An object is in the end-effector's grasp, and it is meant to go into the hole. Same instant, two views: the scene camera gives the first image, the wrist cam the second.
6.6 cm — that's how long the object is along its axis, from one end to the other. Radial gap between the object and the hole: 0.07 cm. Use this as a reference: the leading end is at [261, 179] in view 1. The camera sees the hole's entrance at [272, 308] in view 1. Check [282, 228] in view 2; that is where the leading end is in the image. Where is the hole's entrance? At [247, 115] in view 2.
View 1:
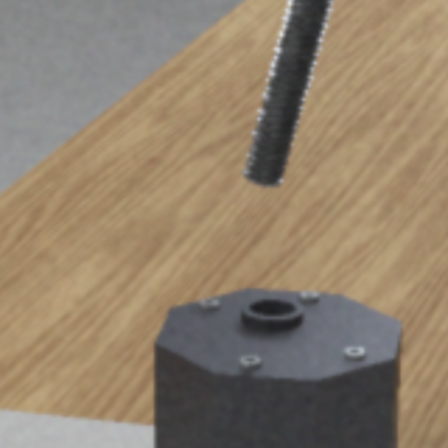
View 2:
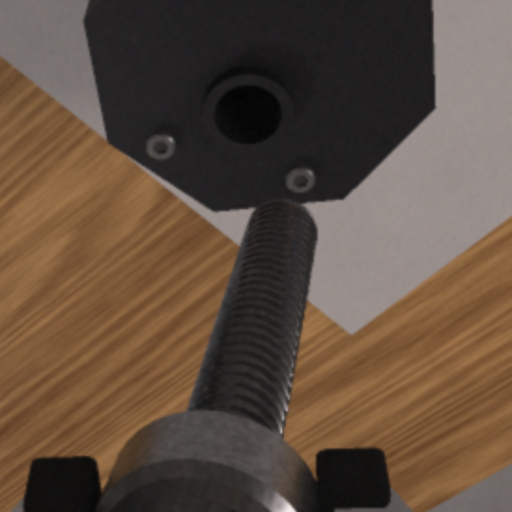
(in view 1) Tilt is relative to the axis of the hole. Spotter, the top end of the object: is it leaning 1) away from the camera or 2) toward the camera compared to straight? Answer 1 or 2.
2
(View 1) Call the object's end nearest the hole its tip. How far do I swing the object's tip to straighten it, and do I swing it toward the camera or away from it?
4°, toward the camera
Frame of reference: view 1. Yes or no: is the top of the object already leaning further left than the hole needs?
no
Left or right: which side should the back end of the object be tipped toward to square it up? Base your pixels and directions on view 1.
Left
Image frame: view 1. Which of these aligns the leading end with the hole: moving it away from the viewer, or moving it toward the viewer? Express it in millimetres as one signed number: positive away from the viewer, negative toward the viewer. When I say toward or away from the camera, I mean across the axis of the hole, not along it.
2
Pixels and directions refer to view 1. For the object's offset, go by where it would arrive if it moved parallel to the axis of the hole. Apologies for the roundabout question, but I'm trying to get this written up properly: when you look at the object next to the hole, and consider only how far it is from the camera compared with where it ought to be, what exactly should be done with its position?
Move it farther from the camera
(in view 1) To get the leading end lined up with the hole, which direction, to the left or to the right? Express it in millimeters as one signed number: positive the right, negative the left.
3
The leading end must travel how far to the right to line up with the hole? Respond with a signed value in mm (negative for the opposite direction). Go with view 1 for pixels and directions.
3
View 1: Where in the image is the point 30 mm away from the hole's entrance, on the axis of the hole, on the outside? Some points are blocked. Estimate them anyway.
[275, 190]
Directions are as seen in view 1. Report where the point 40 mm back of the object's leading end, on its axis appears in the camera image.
[305, 24]
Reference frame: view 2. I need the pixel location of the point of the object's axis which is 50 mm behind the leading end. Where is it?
[228, 446]
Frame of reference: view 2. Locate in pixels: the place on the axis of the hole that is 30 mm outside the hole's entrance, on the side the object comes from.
[252, 217]
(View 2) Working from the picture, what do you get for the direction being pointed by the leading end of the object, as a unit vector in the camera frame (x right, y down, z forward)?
[0.20, -0.30, 0.93]
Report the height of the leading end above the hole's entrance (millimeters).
33 mm
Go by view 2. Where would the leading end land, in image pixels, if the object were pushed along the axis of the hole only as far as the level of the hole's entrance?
[272, 112]
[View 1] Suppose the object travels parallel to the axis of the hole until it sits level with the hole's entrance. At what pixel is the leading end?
[258, 311]
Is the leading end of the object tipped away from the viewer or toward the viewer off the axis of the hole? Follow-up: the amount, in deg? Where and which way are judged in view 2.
away, 11°
